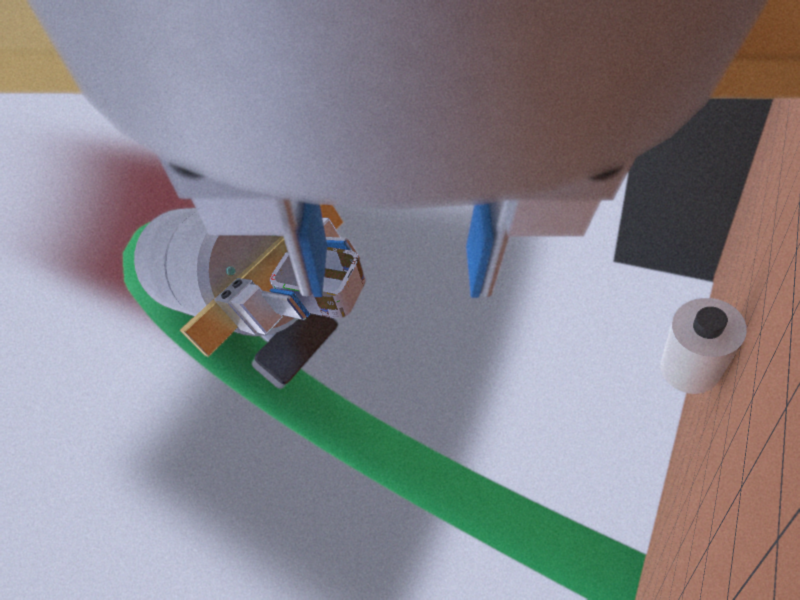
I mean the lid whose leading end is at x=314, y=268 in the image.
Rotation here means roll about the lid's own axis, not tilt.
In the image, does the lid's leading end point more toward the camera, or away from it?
Toward
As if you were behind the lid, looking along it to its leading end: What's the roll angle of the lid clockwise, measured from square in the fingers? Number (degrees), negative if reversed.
15
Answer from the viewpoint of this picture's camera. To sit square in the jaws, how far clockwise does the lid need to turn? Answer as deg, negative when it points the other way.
15
